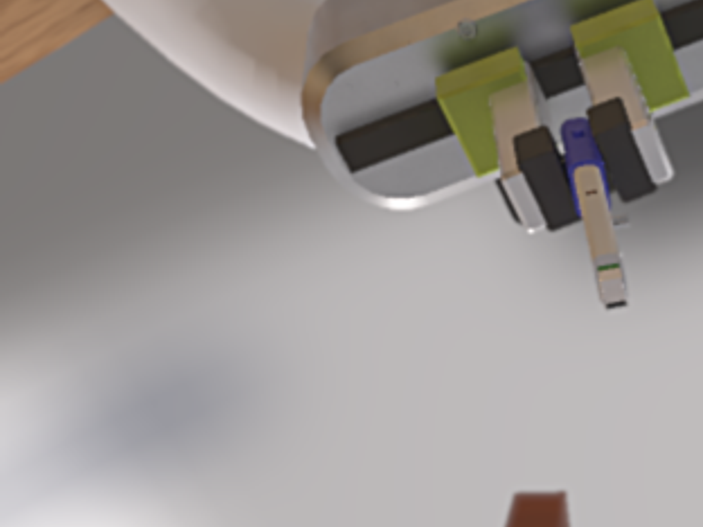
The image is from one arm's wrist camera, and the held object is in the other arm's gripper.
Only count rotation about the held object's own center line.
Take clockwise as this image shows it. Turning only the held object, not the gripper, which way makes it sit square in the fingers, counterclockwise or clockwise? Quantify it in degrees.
counterclockwise, 12.0 degrees
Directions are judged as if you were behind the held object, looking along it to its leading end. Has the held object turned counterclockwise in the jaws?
yes
